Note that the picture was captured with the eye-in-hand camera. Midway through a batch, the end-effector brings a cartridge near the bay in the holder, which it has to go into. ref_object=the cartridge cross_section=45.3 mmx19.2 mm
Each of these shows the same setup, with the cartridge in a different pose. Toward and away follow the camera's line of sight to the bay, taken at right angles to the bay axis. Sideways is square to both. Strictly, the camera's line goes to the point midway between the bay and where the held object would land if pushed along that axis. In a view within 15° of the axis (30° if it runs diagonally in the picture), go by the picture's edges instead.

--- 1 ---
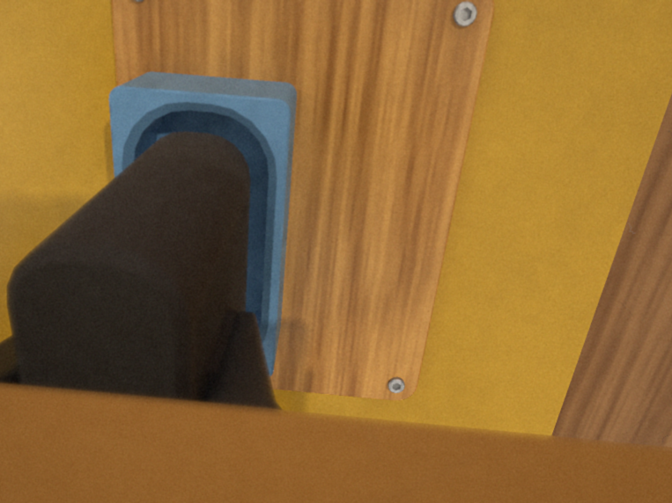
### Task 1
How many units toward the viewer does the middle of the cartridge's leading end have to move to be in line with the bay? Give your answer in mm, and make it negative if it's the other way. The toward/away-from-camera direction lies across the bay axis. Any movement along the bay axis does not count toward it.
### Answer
0.0

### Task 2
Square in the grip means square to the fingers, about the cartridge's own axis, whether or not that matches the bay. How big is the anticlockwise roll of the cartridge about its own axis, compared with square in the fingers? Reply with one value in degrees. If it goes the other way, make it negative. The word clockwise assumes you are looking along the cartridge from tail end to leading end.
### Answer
0

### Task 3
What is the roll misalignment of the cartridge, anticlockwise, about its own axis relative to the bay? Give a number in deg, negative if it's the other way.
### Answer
0

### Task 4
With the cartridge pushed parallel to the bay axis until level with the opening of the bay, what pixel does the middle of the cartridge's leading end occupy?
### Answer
(199, 250)

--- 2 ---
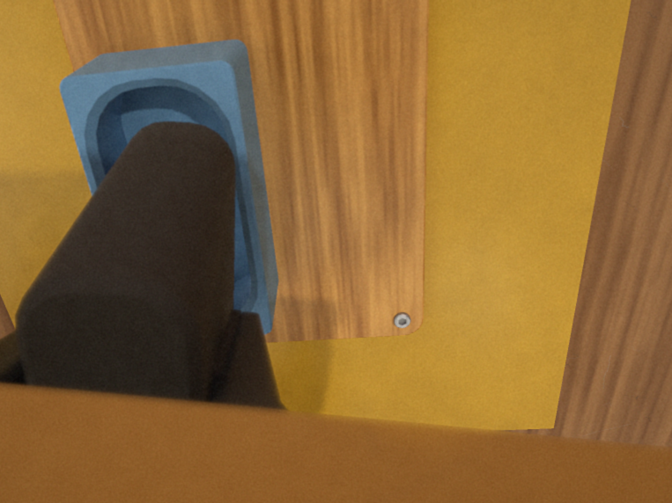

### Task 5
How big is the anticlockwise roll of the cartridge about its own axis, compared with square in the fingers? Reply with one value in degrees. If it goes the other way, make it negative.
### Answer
0

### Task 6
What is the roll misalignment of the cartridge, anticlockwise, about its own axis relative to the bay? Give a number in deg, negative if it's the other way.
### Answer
-10

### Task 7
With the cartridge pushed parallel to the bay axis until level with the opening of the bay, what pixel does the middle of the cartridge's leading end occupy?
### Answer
(191, 225)

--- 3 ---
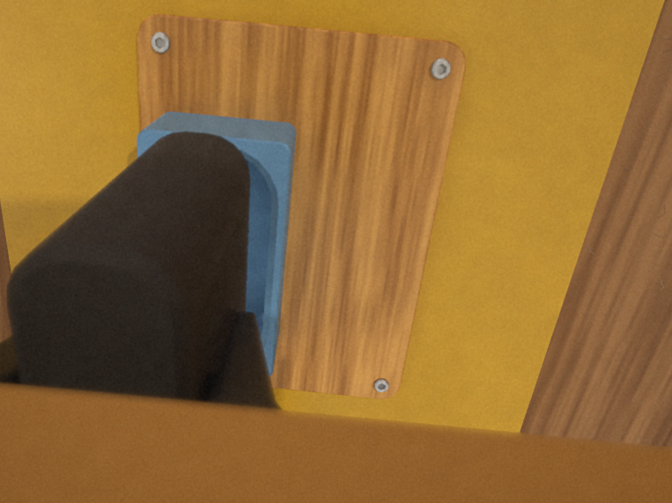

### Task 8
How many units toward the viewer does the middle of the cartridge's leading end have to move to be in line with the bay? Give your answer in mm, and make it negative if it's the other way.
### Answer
-10.0

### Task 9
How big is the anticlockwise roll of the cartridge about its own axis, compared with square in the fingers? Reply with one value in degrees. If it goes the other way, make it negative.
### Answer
0

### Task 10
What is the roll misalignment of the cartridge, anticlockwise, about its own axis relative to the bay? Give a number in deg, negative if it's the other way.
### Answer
+1

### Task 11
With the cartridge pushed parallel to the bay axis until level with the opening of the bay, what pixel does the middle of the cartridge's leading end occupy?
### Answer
(213, 222)
